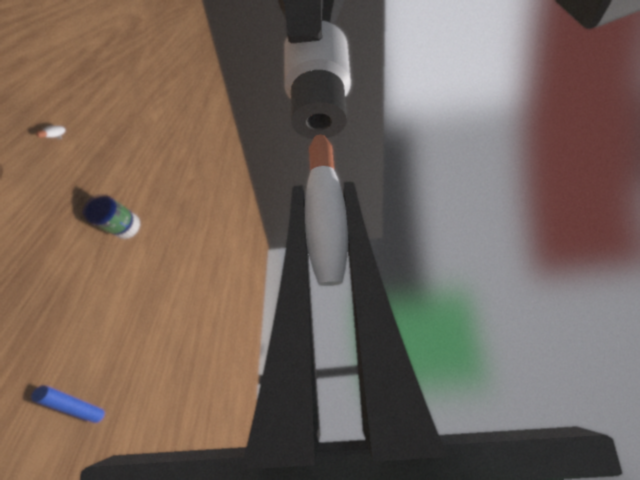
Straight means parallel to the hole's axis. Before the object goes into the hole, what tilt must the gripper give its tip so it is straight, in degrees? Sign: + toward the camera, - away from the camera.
-3°
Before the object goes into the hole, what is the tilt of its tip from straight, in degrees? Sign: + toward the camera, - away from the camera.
+3°
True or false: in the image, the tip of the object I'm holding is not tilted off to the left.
False
